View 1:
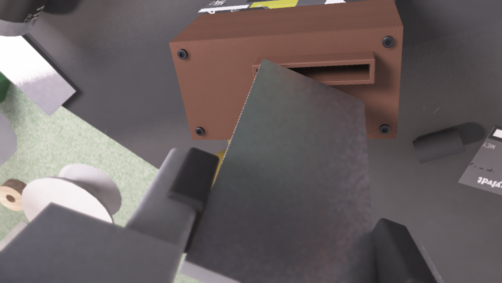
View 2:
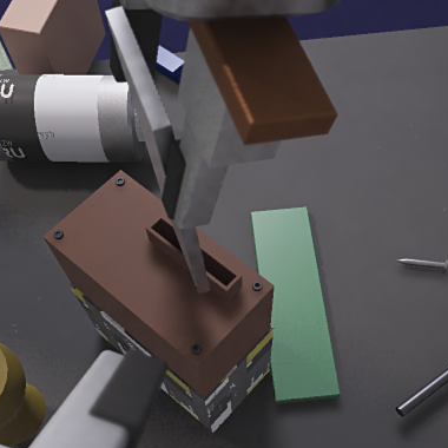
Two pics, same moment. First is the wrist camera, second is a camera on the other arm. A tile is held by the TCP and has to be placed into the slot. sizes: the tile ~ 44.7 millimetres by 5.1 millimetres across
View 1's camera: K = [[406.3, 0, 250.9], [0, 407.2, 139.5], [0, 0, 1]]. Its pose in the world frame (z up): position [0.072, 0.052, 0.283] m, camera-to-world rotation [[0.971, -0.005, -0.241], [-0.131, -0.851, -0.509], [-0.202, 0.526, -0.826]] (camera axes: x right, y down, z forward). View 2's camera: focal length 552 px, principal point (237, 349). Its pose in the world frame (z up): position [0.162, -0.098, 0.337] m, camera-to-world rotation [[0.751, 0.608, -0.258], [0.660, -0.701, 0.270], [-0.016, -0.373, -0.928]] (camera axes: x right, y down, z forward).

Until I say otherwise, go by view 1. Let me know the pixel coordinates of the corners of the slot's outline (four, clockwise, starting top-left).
(256, 69), (370, 64), (370, 80), (258, 84)
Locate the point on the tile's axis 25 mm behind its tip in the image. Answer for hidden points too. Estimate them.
(306, 117)
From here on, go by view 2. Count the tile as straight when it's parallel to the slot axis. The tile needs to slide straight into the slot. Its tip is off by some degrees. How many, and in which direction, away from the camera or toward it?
3 degrees, away from the camera.
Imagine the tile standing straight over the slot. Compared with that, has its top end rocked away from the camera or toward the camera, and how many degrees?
Toward the camera, 3 degrees.
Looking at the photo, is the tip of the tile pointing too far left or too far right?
It's pointing too far right.
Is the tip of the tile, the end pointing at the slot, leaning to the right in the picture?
Yes
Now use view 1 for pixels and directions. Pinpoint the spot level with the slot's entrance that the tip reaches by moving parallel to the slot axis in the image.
(312, 80)
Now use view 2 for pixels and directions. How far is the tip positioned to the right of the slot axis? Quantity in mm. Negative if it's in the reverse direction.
-2.0
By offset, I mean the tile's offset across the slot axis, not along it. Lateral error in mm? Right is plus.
-2.0 mm
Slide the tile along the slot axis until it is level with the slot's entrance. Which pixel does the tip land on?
(188, 254)
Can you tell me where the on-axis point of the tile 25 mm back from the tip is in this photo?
(179, 218)
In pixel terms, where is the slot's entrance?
(192, 251)
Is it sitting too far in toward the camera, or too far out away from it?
Too far in toward the camera
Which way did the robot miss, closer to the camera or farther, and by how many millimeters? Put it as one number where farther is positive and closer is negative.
-1.4 mm
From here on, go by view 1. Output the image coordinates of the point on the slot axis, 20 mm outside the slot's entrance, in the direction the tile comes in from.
(307, 95)
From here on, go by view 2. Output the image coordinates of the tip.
(188, 249)
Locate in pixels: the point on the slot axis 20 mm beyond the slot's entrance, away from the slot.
(188, 225)
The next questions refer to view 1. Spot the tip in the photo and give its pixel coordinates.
(311, 84)
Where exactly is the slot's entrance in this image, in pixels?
(312, 74)
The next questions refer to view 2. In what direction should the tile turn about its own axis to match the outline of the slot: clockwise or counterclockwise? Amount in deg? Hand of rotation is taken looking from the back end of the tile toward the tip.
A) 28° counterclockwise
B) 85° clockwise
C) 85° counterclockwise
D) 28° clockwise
A
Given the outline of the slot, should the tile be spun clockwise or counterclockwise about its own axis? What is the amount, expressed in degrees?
counterclockwise, 28°
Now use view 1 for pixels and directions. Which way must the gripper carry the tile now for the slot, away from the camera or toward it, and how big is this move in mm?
Toward the camera, 2.4 mm.
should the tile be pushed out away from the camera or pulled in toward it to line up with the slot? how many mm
pulled in toward the camera, 2.4 mm
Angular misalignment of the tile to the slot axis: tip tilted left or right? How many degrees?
left, 1°
